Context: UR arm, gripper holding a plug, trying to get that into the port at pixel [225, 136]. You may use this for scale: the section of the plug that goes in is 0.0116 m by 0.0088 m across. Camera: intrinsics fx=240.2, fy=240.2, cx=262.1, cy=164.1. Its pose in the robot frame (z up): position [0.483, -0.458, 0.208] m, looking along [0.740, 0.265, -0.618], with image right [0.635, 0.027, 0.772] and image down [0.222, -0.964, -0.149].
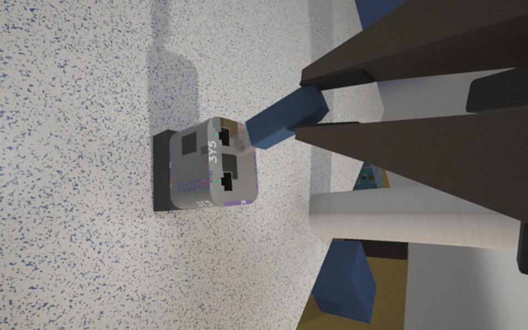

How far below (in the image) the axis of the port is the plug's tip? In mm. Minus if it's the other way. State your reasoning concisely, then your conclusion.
Tip at (235,147), port at (225,136)
Gap along the axis ≈ 12.9 mm
Pushed straight in, it lands at (221,151)
Its miss has a component of 12.5 px down in the image
Scale that way ≈ 1.58 px/mm
Offset = 12.5 / 1.58 = 7.9 mm
=> 7.9

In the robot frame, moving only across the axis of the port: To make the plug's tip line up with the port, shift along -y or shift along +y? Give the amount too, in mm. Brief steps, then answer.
Move down in the image ≈ -7.9 mm, along [0.49, -0.87, 0.00]
Move farther from the camera ≈ 7.6 mm, along [0.87, 0.49, 0.00]
y: -7.9 × -0.87 + 7.6 × 0.49 = 10.6 mm
=> 10.6 mm +y

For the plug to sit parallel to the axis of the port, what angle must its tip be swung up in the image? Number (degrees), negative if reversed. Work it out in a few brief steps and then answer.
Tip at (235,147)
50 mm back along its center line: (309,105)
If it were straight, that would be at (310,126)
The difference has a component of 21.0 px up in the image
At about 2.1 px/mm, that's 21.0 / 2.1 = 10.0 mm
Its rear end leans asin(10.0 / 50) = 12° that way, so its tip points down in the image
=> 12

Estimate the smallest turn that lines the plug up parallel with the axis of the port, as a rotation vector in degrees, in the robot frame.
[15, -4, 0]

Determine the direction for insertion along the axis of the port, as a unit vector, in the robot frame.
[0.00, 0.00, -1.00]

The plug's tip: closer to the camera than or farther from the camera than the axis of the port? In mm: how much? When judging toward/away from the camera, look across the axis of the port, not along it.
7.6 mm closer

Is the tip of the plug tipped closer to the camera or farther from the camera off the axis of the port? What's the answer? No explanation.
closer

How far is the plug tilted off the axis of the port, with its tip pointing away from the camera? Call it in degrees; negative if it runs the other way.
-11
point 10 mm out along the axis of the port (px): (236,133)
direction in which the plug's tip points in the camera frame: [-0.79, 0.38, 0.48]
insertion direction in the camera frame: [-0.77, 0.15, 0.62]
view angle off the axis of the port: 45°
